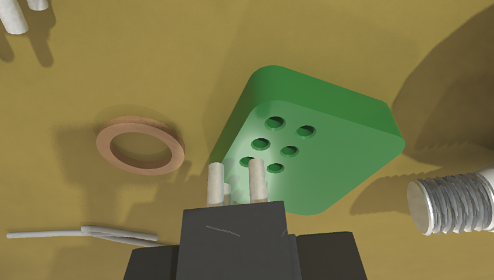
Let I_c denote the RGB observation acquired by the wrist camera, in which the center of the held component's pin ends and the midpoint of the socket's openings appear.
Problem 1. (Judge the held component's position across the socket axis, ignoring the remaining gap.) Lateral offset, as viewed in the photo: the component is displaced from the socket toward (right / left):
Left

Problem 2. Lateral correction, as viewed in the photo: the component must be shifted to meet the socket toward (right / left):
Right

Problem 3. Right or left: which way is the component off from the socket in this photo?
It's off to the left.

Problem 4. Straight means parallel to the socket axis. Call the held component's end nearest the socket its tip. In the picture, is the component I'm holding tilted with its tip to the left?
Yes

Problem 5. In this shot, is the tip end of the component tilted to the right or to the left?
It's tilted to the left.

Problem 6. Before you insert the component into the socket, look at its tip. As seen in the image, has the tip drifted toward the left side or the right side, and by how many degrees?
The left side, 2 degrees

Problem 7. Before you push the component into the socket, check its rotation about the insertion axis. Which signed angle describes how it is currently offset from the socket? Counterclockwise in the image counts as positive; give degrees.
+30°

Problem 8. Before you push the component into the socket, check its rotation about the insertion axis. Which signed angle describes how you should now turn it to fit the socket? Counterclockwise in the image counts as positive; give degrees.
-30°

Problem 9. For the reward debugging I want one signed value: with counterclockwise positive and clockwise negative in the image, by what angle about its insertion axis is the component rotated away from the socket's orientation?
30°

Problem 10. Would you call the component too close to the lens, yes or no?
Yes

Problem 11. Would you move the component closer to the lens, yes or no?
No
